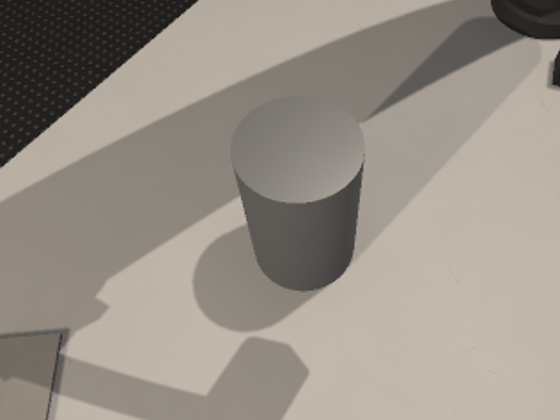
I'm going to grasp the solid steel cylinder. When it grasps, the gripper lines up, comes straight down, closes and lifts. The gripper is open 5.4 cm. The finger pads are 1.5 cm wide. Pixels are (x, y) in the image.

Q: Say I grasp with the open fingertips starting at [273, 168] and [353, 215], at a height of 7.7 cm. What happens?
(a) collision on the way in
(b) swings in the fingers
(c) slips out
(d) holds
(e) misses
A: a
